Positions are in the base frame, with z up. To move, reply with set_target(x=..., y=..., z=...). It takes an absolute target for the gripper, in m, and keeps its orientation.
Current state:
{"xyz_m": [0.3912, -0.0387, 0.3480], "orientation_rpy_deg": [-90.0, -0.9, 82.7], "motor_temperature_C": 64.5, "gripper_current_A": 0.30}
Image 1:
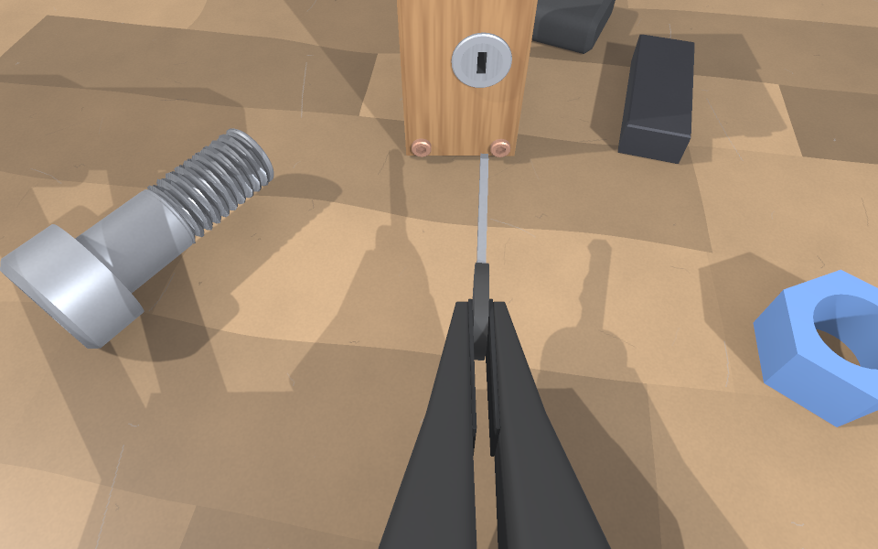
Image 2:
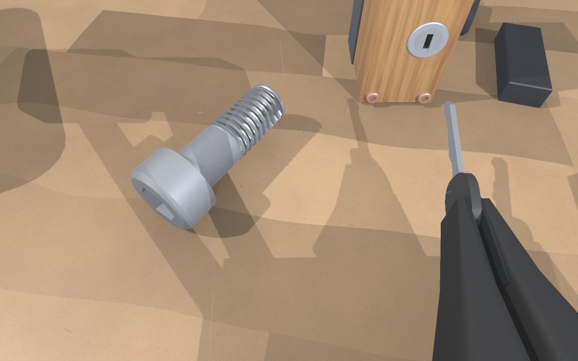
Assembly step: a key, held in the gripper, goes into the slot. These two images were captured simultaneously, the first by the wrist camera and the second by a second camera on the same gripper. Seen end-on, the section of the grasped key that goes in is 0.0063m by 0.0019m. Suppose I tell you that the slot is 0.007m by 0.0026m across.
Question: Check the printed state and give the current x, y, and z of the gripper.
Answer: [0.3912, -0.0387, 0.3480]
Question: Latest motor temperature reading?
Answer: 64.5 C
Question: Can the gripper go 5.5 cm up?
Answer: set_target(x=0.3912, y=-0.0387, z=0.4030)
